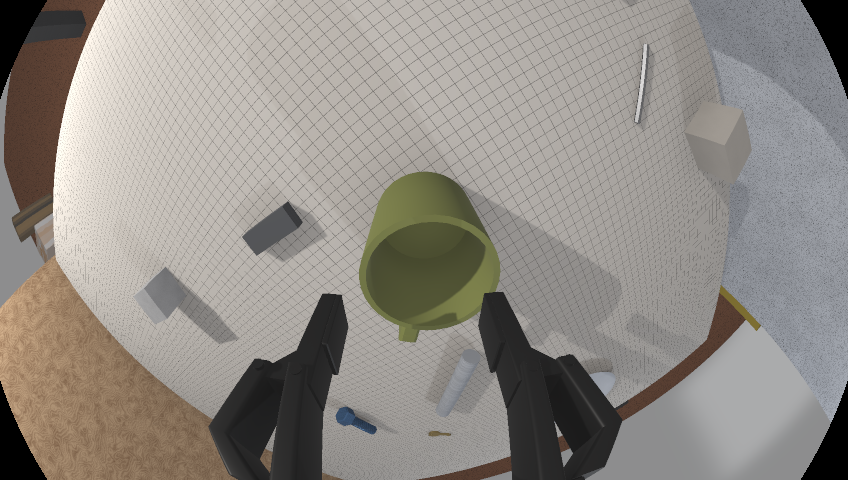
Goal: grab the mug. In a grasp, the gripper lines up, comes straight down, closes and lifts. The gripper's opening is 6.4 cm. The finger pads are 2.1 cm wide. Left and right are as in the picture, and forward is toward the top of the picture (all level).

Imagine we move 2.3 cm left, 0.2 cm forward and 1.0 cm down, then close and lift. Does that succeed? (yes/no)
no

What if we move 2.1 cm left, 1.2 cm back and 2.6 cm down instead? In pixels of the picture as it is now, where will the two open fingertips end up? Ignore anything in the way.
(322, 294) and (432, 295)

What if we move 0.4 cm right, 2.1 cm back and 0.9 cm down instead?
(363, 329) and (480, 327)

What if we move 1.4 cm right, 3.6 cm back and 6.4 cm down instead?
(389, 288) and (476, 286)

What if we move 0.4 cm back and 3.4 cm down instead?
(357, 276) and (467, 275)
